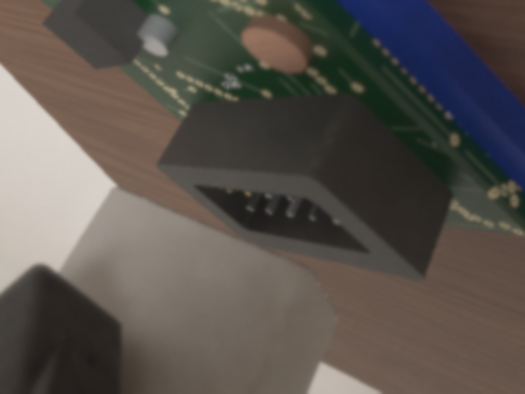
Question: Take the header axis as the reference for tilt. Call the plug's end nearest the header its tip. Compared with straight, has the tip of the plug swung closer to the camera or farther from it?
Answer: farther
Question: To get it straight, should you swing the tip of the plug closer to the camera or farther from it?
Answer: closer
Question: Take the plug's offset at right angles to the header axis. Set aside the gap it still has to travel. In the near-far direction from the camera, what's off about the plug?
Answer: It's too near the camera.
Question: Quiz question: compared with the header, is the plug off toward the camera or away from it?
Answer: Toward it
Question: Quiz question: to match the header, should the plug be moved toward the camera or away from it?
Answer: Away from it
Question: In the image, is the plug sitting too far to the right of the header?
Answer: No
